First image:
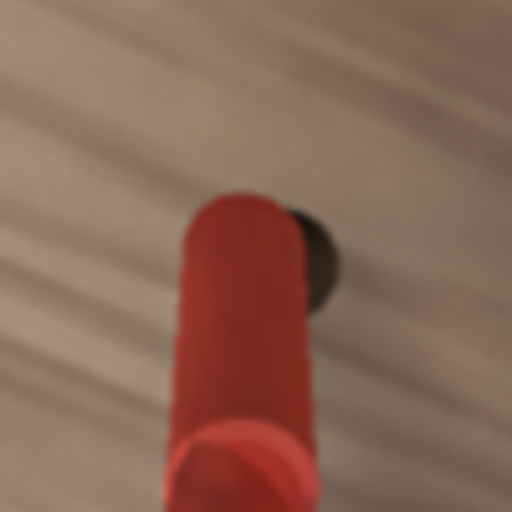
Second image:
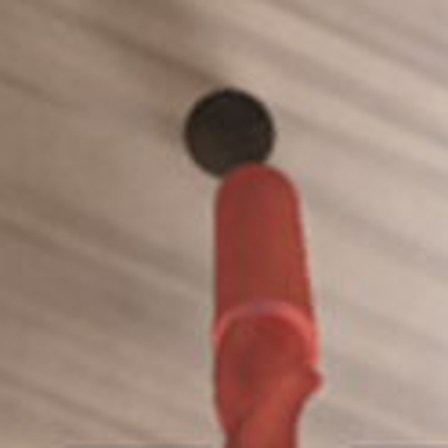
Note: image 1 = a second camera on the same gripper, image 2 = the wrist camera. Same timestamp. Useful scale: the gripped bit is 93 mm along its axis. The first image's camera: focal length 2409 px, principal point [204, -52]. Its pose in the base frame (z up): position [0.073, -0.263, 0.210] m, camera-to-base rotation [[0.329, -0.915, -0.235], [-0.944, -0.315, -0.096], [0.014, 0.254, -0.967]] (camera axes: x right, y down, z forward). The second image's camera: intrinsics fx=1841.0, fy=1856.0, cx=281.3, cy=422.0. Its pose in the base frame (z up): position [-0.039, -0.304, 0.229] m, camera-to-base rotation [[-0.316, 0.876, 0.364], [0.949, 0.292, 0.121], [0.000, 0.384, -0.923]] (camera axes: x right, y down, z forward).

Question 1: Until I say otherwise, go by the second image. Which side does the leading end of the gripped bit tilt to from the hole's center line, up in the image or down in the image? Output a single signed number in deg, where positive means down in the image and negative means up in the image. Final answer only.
-1
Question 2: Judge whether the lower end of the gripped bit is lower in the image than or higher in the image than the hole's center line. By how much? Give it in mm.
5.2 mm lower
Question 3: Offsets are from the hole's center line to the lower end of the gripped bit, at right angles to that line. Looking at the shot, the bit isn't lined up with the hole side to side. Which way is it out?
Right
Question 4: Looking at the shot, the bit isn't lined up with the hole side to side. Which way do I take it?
Left
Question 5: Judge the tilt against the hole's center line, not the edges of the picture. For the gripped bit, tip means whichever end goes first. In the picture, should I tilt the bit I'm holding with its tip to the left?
No
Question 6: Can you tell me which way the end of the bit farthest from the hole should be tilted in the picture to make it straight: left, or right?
Left
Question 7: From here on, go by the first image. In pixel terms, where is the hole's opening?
[276, 267]
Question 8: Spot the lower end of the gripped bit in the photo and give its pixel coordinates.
[242, 245]
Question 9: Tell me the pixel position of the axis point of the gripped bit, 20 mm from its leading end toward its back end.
[242, 350]
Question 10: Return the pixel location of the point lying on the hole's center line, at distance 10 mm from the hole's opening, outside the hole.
[282, 318]
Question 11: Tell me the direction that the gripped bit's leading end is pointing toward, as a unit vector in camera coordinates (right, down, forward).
[0.02, -0.23, 0.97]
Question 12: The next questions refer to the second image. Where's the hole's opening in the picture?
[229, 134]
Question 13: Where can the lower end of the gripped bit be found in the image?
[256, 203]
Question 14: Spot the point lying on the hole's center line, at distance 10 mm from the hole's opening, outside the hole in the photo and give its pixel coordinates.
[226, 158]
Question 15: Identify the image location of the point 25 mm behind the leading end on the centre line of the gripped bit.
[261, 285]
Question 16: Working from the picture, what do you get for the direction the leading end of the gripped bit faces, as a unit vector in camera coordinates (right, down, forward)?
[-0.03, -0.41, 0.91]
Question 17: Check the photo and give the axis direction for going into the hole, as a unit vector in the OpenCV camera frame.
[0.00, -0.38, 0.92]
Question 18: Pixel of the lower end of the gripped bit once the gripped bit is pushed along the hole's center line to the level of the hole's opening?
[257, 181]
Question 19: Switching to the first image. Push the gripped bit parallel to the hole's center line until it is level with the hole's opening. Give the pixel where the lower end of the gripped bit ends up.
[239, 204]
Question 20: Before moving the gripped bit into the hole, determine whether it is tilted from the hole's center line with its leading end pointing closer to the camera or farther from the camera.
Farther
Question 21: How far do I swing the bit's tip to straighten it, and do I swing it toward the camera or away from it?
2°, toward the camera
